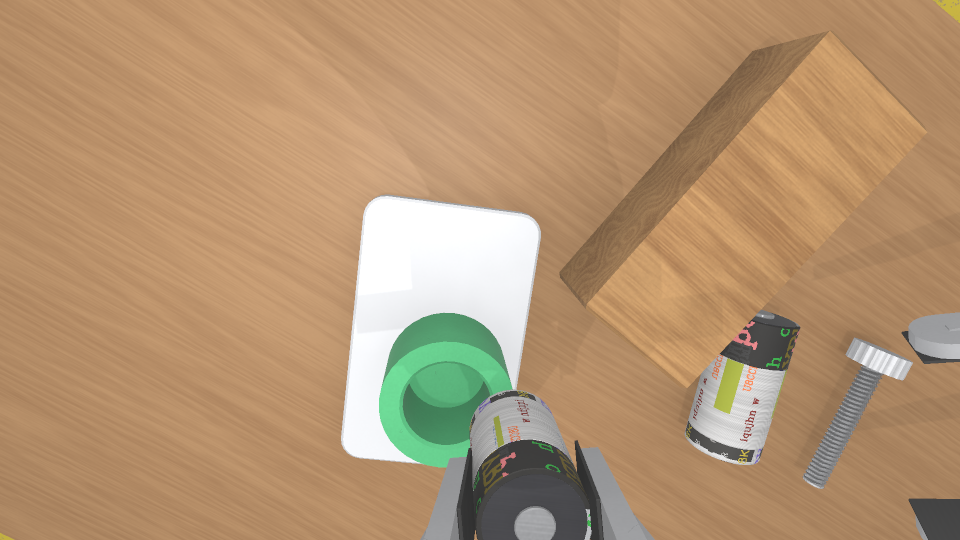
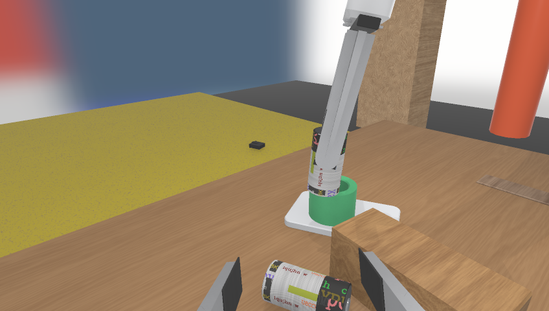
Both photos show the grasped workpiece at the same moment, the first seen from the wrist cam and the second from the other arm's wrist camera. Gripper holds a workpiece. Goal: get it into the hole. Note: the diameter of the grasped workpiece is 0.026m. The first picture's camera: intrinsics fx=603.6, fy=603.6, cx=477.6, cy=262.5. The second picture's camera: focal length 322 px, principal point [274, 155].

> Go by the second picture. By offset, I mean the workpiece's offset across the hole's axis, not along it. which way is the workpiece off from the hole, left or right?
left
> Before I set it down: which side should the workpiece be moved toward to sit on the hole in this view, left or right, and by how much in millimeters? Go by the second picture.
Right, 8.1 millimeters
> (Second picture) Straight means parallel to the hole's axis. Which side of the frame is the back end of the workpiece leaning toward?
Right
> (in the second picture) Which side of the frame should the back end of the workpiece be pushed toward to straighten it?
Left
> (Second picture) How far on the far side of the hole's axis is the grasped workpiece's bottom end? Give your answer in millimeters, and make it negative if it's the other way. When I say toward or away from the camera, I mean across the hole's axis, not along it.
-18.9
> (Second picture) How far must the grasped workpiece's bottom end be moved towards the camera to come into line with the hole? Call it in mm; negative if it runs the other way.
-18.9
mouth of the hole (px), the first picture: [447, 406]
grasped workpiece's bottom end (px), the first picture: [512, 430]
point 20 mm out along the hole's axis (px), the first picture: [447, 438]
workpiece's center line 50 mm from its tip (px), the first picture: [534, 524]
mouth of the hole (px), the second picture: [332, 184]
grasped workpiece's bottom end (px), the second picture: [322, 189]
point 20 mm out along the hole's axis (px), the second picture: [334, 163]
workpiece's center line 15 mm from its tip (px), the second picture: [325, 172]
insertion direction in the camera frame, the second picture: [0.02, 0.93, 0.38]
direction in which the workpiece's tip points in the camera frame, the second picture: [-0.06, 0.92, 0.38]
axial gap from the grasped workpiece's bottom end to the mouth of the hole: 4.4 mm
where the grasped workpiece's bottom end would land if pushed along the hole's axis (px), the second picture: [322, 194]
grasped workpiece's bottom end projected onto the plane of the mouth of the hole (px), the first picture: [510, 423]
